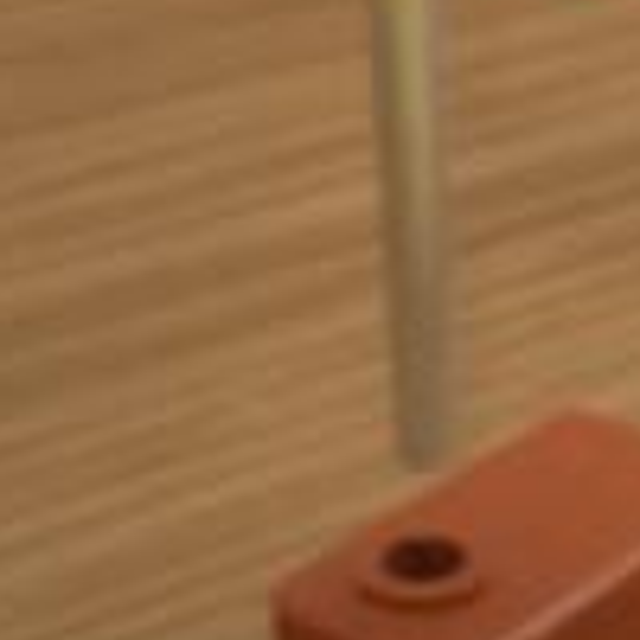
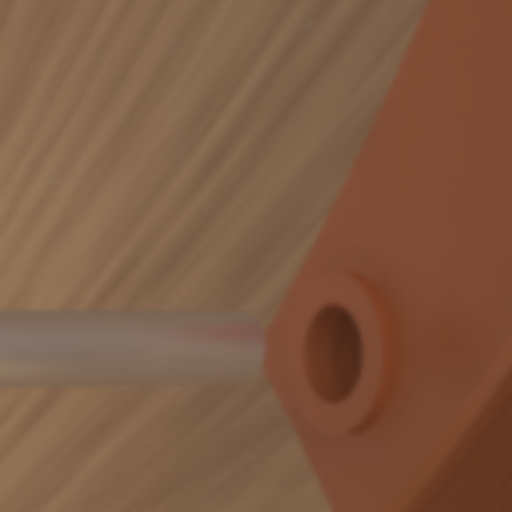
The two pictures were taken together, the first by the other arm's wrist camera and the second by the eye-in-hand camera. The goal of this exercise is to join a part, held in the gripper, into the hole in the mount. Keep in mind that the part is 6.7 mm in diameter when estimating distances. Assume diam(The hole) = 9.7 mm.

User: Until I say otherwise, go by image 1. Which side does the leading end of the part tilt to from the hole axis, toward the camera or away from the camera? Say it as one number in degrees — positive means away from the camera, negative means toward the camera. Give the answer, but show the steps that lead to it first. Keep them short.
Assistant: Leading end at [428, 457]
30 mm back along its center line: [413, 191]
If it were straight, that would be at [414, 192]
The difference has a component of 0.2 px away from the camera
At about 4.03 px/mm, that's 0.2 / 4.03 = 0.0 mm
Its tail end leans asin(0.0 / 30) = 0° that way
=> 0

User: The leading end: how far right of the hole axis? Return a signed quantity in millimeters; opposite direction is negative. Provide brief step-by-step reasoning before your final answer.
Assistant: Leading end at [428, 457], hole at [423, 559]
Gap along the axis ≈ 12.0 mm
Pushed straight in, it lands at [433, 554]
Its miss has a component of 10.7 px right
Scale that way ≈ 9.35 px/mm
Offset = 10.7 / 9.35 = 1.1 mm
=> 1.1

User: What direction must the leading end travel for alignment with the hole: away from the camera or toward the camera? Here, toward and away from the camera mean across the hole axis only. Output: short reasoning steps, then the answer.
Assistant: Image 1: leading end at [428, 457], hole at [423, 559]
Image 2: leading end at [244, 347], hole at [332, 353]
Let g be the gap along the axis, d the offset away from image 1's camera, and s the offset to the right in image 1
s ≈ 1.1 mm
In image 1 it looks 10.7 mm out along the axis: 0.86 g + 0.52 d = 10.7
In image 2 it looks -0.7 mm across the axis (down is positive): -1.0 d + 0.08 s = -0.7
Solving: g = 12.0 mm, d = 0.8 mm
=> toward
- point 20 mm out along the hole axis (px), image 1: [413, 393]
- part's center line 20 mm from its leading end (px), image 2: [59, 348]
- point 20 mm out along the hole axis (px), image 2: [167, 356]
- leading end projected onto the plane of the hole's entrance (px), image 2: [340, 345]
